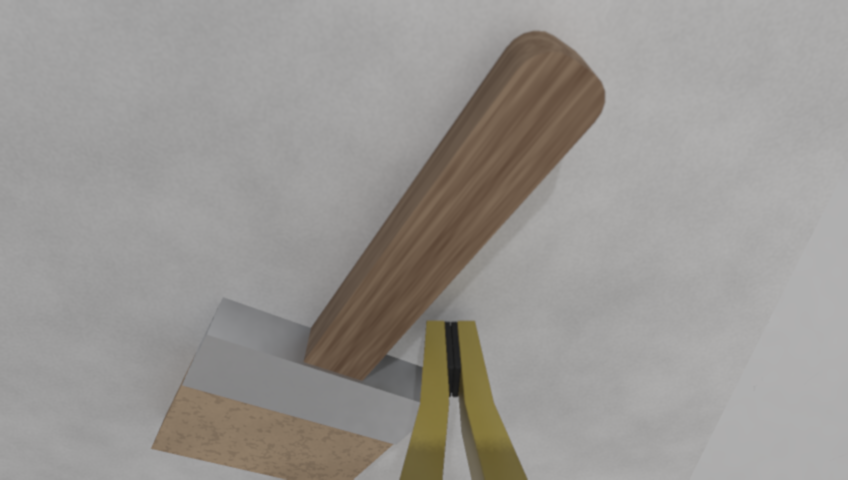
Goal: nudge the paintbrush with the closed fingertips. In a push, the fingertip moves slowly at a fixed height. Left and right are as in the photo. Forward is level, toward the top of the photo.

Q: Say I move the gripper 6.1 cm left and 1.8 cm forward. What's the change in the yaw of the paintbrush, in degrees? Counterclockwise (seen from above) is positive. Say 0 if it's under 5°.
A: 40

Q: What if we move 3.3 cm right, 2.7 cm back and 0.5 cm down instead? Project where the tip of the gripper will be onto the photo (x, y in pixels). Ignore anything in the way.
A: (544, 374)
